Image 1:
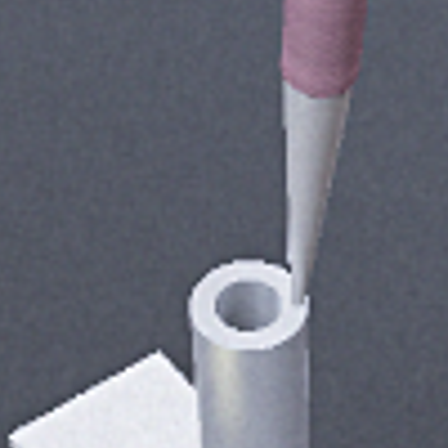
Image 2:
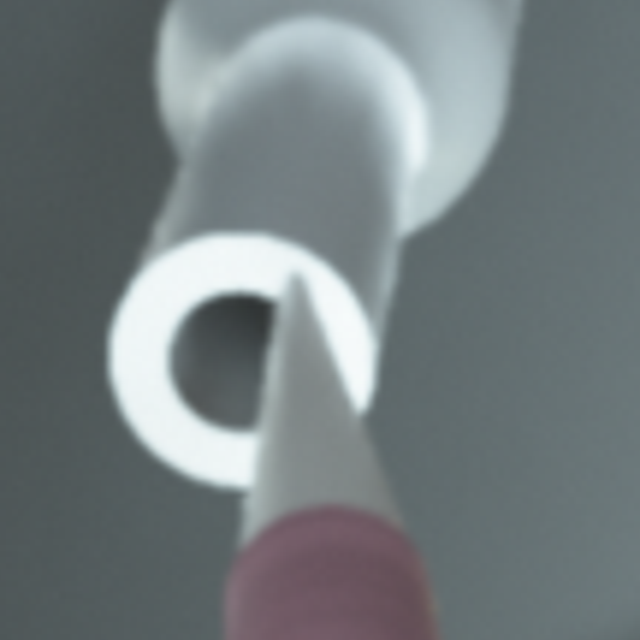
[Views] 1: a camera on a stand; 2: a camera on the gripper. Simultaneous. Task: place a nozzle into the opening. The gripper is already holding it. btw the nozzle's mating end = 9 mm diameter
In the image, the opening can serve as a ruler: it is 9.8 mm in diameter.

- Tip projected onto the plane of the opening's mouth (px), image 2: (299, 269)
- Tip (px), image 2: (295, 284)
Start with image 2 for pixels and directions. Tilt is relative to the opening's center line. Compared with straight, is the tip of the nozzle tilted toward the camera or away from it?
The tip is tilted 4° away from the camera.
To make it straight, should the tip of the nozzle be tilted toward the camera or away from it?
The tip should be tilted 4° toward the camera.
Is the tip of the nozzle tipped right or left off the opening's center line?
Left
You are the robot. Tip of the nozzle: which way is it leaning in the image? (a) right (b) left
b
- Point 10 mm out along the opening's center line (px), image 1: (246, 257)
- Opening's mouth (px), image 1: (248, 305)
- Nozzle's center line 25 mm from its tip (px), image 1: (308, 193)
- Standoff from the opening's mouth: 2.7 mm
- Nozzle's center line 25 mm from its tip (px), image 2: (309, 420)
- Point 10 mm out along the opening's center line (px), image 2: (223, 421)
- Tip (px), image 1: (297, 301)
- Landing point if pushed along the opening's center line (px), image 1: (298, 314)
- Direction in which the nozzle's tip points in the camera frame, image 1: [-0.09, 0.45, 0.89]
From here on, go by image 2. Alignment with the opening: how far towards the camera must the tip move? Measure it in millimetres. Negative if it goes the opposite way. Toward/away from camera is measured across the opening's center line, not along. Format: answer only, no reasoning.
-7.0
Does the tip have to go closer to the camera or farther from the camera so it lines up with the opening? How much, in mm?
7.0 mm farther
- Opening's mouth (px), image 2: (241, 363)
